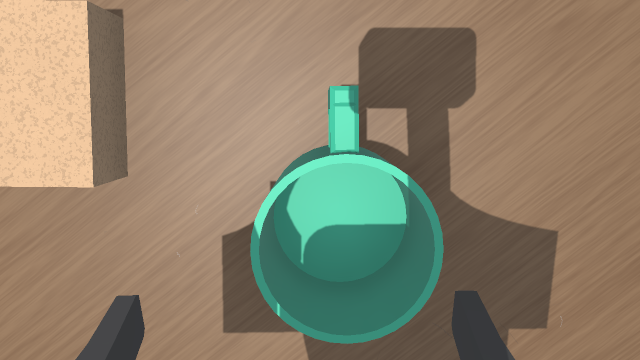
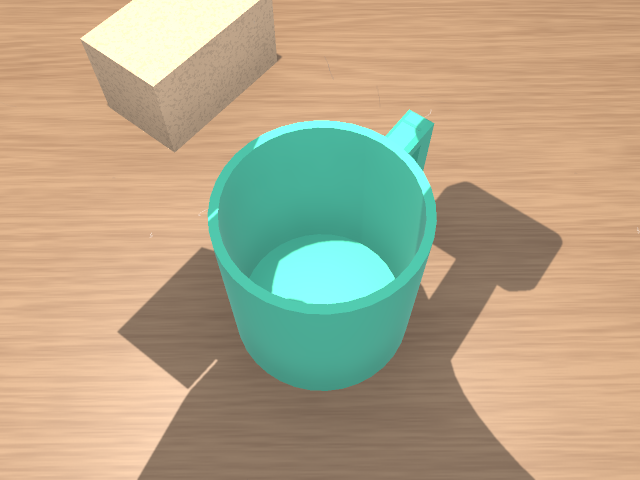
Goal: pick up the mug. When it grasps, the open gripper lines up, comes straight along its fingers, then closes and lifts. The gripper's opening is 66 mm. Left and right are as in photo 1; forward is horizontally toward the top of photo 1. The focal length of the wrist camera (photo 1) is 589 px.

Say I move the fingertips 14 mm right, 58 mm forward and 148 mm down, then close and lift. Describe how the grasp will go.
It's held firmly, and lifts cleanly.
